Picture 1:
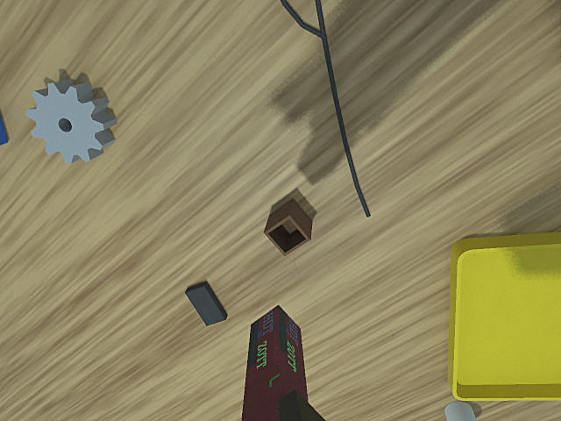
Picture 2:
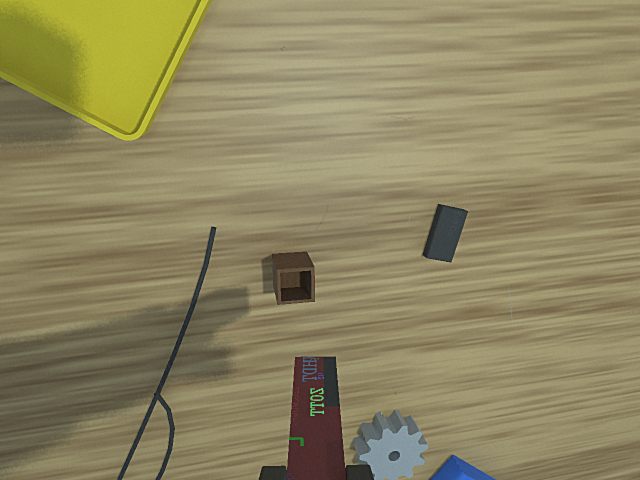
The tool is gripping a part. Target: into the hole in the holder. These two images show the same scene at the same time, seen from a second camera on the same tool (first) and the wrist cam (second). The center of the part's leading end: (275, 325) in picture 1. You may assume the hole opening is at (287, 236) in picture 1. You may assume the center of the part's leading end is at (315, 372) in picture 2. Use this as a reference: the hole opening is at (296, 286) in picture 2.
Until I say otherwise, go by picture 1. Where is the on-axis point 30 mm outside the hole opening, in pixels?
(281, 263)

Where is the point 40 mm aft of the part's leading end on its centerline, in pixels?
(276, 400)

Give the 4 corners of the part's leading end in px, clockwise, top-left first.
(253, 323), (278, 306), (297, 327), (273, 343)

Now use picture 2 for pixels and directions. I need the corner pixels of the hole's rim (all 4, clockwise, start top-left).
(280, 272), (311, 270), (311, 299), (281, 301)

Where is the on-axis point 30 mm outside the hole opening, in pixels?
(304, 311)

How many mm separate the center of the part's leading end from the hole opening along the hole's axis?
80 mm

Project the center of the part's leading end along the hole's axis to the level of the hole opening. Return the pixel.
(288, 285)

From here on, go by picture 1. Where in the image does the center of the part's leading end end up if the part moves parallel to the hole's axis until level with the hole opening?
(292, 233)

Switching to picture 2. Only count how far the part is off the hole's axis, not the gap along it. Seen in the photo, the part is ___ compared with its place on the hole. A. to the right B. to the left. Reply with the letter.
B

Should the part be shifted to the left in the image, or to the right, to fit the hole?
It should be shifted to the right.

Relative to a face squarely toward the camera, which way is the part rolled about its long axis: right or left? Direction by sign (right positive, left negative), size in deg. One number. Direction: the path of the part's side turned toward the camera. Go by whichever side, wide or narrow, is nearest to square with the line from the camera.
0.0

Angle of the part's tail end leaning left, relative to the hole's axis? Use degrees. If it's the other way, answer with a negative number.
9.7

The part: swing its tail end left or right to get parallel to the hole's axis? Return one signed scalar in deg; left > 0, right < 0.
-9.7

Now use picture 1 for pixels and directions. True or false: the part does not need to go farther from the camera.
False
